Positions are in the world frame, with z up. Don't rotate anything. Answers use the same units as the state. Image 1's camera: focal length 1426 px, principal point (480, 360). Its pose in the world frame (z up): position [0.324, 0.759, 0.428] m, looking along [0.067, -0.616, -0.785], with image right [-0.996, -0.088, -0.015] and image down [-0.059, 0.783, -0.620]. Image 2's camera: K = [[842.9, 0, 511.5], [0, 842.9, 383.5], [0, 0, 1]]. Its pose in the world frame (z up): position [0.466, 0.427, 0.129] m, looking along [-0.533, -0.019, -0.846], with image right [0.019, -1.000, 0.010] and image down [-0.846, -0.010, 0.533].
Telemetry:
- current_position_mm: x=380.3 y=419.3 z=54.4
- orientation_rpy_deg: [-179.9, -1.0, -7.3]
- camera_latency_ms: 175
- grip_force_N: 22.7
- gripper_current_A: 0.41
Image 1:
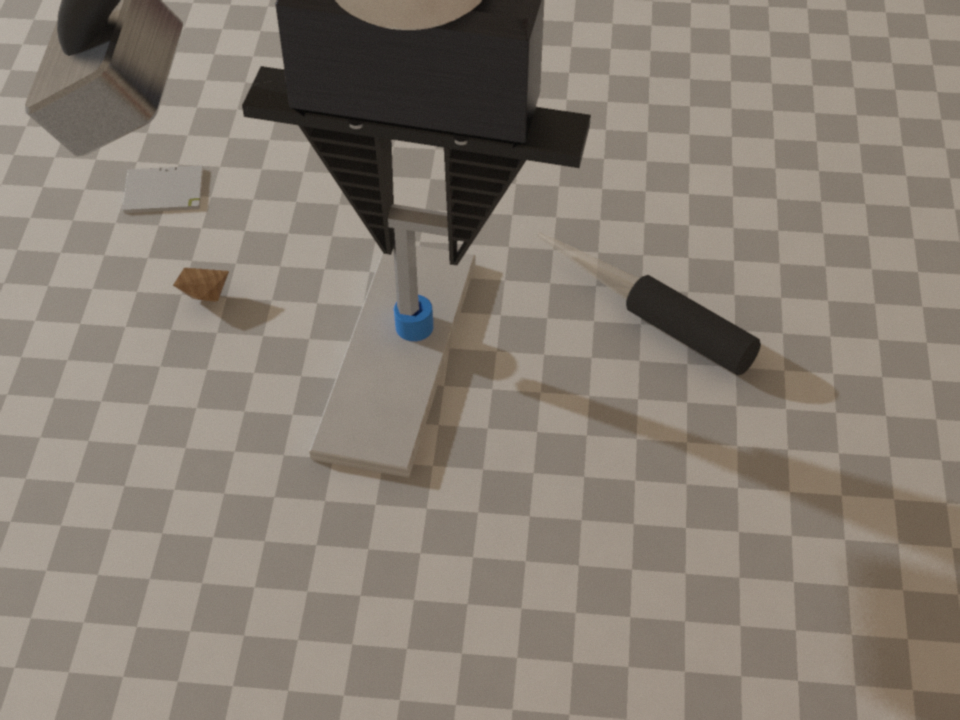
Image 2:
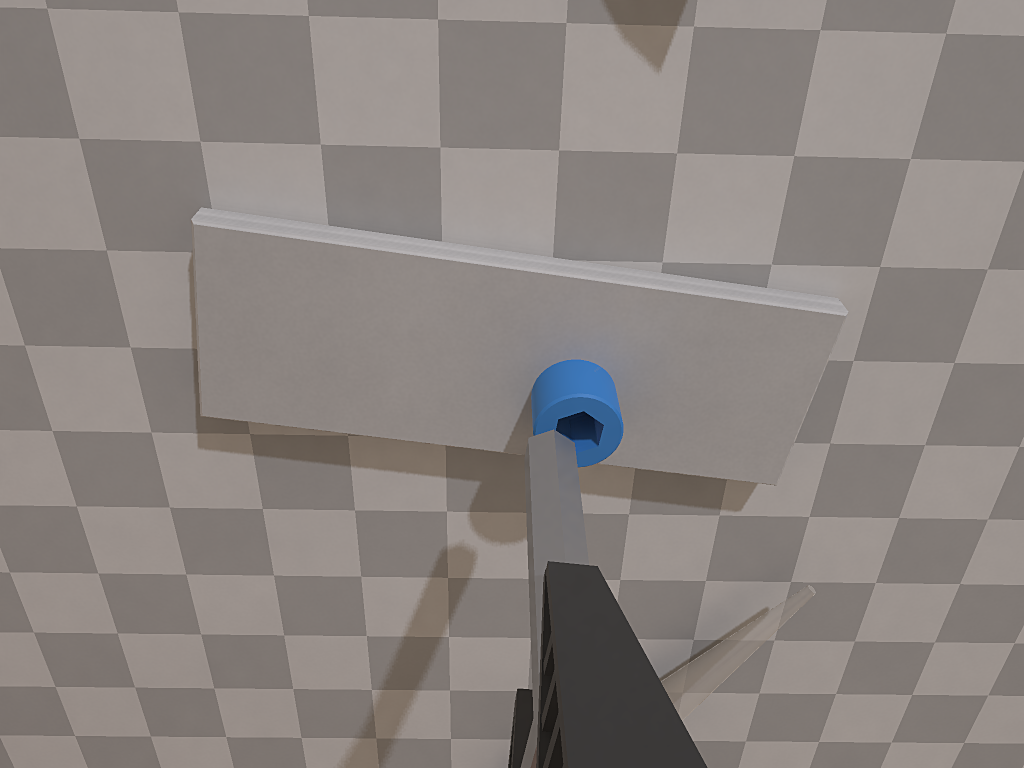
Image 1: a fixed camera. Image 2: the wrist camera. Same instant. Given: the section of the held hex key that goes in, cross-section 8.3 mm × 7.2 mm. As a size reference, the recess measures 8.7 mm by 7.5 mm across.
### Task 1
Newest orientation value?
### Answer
[-179.9, -1.0, -7.3]

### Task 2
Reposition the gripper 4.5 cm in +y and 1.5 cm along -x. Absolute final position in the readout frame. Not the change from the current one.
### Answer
x=365.3 y=464.3 z=54.4
